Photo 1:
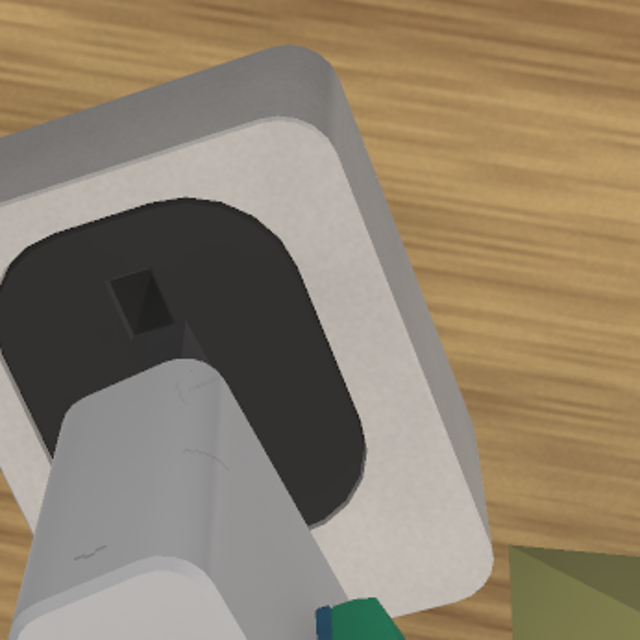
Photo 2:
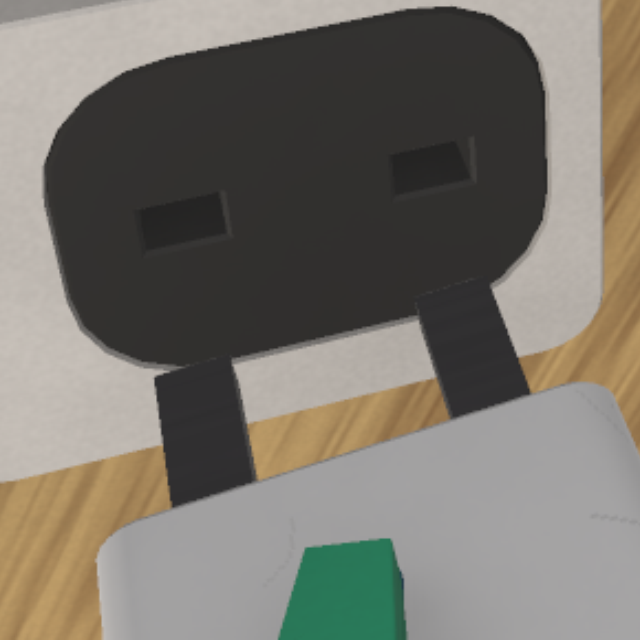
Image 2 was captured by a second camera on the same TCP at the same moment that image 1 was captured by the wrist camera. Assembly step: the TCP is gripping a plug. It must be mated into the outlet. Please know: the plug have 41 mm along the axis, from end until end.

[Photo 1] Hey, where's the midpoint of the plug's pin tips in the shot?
[232, 436]

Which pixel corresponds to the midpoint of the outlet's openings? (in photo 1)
[178, 388]

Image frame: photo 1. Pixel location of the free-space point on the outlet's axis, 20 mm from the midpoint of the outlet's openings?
[151, 517]

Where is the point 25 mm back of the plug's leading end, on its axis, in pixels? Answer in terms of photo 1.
[223, 625]

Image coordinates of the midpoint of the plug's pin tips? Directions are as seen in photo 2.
[325, 336]

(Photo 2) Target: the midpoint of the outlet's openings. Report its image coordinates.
[310, 196]

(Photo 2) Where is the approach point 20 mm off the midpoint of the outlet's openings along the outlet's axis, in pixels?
[360, 374]

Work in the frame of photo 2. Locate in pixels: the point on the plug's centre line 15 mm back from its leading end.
[365, 494]

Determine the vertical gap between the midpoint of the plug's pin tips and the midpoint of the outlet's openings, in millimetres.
9.4 mm

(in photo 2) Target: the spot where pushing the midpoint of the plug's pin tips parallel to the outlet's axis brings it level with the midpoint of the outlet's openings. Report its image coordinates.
[304, 257]

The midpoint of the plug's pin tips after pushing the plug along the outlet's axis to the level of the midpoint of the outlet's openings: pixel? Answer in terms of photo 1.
[239, 381]

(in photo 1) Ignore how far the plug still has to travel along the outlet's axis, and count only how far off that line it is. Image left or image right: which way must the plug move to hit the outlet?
Image left

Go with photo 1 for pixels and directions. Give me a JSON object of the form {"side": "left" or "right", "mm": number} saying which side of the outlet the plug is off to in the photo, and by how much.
{"side": "right", "mm": 6.4}

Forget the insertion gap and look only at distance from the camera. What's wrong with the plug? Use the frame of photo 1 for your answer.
Too close to the camera.

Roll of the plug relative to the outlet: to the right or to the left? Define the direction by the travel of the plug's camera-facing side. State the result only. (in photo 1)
left

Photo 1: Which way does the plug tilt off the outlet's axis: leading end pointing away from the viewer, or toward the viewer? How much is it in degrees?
away, 2°

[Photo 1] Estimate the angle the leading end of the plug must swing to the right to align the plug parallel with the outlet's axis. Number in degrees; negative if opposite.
3

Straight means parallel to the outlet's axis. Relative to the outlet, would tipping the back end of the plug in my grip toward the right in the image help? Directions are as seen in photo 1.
No
